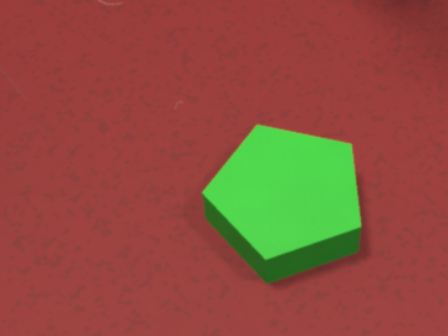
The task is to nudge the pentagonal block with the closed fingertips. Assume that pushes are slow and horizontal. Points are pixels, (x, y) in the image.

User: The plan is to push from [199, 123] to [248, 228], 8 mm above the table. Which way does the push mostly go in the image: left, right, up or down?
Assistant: down

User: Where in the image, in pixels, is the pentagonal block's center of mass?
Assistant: [287, 201]

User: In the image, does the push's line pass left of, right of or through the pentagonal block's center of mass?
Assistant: Left of it

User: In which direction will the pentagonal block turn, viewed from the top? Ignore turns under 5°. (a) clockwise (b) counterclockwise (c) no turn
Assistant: b
